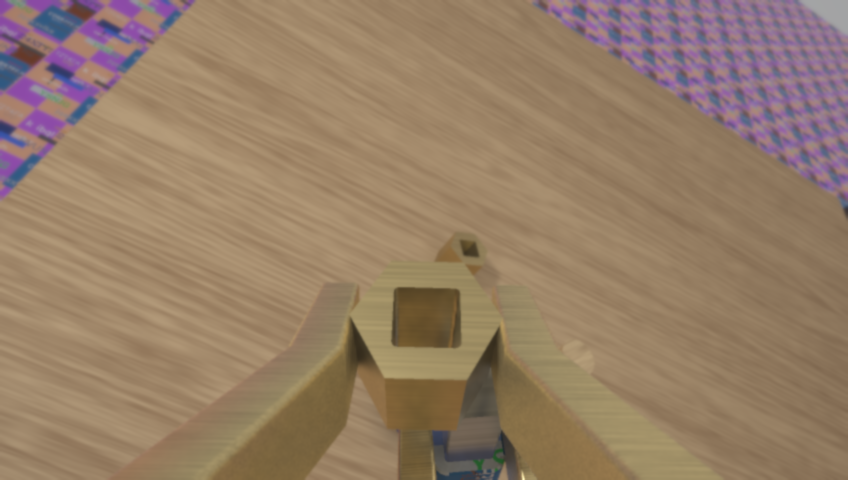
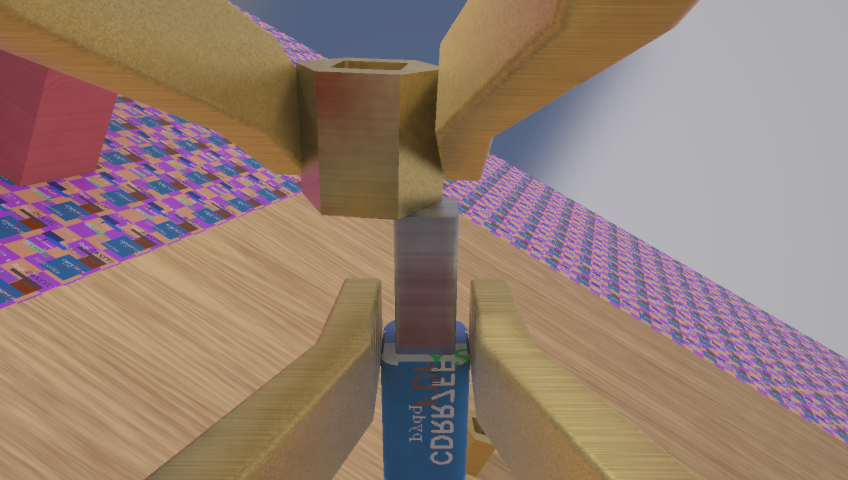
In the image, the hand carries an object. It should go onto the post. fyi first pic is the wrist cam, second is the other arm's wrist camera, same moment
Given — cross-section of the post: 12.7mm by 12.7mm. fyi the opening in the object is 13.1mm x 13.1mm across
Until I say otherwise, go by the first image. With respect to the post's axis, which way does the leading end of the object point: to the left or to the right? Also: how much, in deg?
1° left
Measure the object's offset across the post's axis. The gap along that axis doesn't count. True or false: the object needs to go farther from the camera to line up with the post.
False
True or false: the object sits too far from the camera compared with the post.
True
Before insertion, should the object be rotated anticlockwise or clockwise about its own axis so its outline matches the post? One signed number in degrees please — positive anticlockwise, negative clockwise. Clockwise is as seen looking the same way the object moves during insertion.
5
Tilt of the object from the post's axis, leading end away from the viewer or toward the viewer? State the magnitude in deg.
0°
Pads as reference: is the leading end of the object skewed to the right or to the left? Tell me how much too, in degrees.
1° left
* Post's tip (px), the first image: (475, 389)
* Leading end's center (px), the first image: (422, 374)
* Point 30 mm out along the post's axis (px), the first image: (487, 324)
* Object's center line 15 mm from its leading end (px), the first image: (424, 344)
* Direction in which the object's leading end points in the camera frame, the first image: [-0.04, 0.59, 0.81]
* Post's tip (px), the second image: (426, 206)
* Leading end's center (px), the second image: (371, 197)
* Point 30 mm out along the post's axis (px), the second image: (427, 51)
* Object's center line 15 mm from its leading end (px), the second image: (371, 125)
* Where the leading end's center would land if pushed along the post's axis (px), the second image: (371, 199)
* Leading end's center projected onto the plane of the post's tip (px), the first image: (422, 375)
